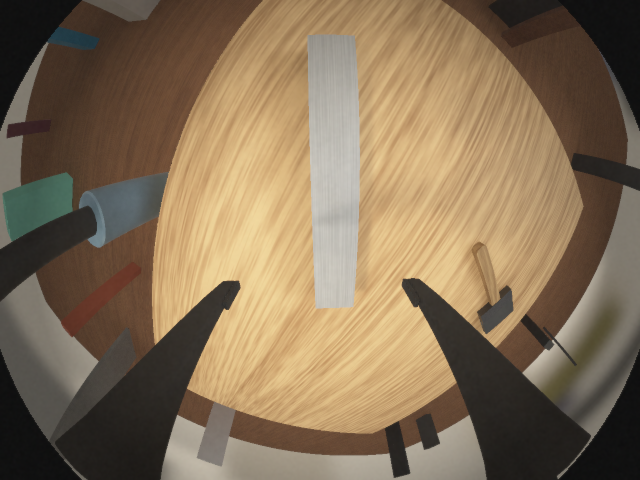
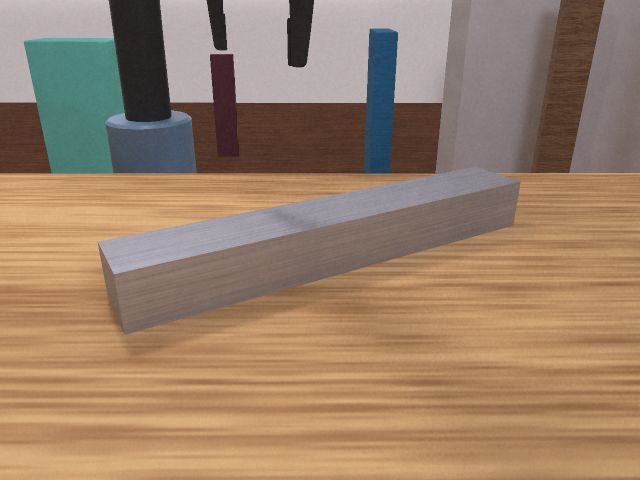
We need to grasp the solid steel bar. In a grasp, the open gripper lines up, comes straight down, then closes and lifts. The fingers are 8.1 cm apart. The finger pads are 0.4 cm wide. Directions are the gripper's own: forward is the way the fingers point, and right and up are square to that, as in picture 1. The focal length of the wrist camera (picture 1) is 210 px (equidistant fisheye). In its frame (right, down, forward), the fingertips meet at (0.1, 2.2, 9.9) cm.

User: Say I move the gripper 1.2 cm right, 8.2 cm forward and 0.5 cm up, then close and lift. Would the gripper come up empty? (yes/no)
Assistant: yes

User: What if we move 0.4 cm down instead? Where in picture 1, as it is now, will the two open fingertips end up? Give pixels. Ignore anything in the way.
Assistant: (241, 290) and (400, 288)

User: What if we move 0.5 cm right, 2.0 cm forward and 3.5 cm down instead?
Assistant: (267, 311) and (389, 309)
